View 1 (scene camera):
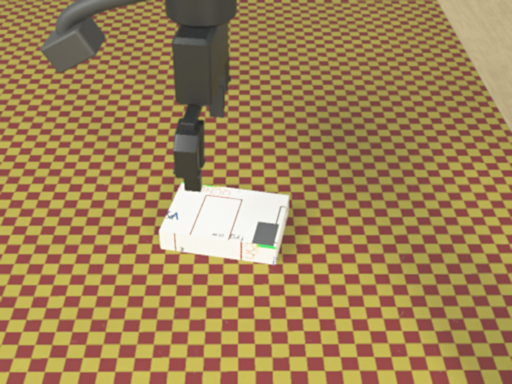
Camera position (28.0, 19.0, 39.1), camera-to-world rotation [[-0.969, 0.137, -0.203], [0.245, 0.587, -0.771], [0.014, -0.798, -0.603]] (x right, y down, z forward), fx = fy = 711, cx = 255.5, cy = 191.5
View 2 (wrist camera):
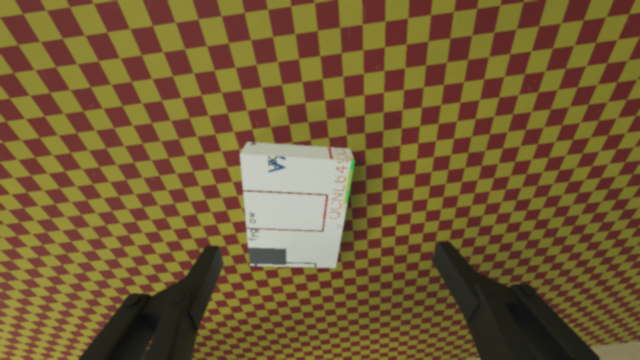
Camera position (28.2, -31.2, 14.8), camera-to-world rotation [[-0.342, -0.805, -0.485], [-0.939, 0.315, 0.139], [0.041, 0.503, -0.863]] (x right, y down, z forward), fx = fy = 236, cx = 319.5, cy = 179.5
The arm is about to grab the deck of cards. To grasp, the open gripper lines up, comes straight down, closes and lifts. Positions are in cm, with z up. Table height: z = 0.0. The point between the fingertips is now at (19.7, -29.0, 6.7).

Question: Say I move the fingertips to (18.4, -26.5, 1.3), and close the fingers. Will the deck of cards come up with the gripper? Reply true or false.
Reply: true
